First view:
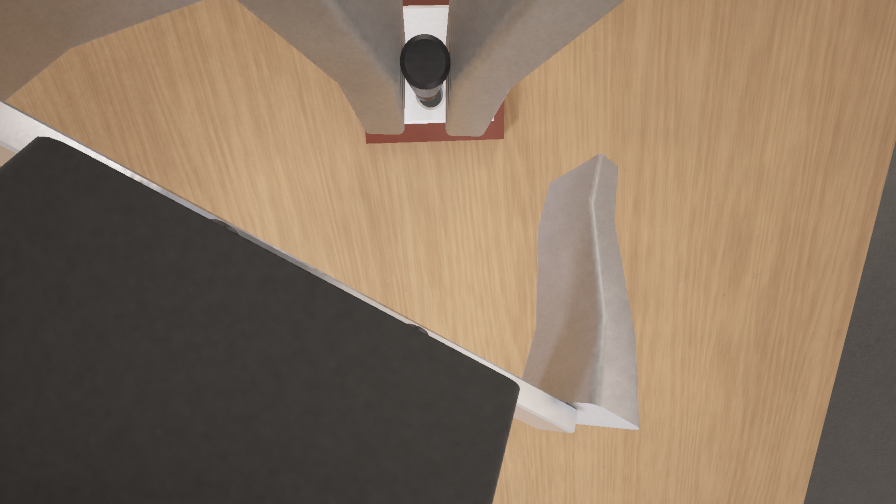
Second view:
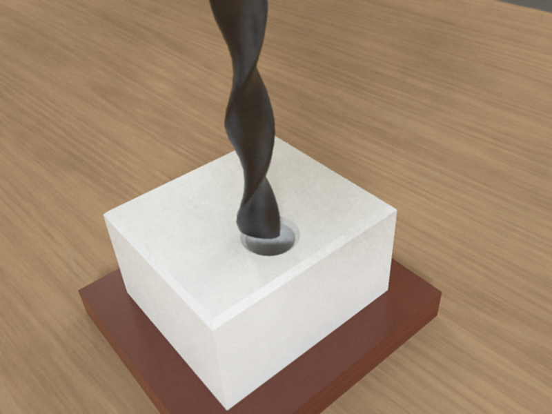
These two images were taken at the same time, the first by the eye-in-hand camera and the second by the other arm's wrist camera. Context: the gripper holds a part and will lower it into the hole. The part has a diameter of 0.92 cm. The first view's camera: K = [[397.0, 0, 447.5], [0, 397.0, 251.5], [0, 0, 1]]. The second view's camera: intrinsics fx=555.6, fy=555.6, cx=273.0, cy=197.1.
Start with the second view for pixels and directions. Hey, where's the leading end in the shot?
(259, 231)

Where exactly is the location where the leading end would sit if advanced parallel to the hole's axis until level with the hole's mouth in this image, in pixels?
(259, 235)

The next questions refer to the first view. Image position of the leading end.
(426, 90)

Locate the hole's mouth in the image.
(430, 93)

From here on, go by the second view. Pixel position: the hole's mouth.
(270, 235)

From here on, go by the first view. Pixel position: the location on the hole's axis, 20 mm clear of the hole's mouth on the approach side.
(431, 91)

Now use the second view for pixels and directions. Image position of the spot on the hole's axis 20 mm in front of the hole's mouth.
(264, 156)

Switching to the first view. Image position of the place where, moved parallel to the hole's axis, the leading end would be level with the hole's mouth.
(426, 90)

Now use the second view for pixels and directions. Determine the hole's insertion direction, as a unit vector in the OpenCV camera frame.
[0.05, 0.78, 0.62]

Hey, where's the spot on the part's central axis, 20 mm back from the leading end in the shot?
(252, 152)

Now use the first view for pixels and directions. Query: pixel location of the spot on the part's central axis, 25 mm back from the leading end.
(425, 86)

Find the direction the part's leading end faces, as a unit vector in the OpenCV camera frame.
[-0.05, -0.33, 0.94]
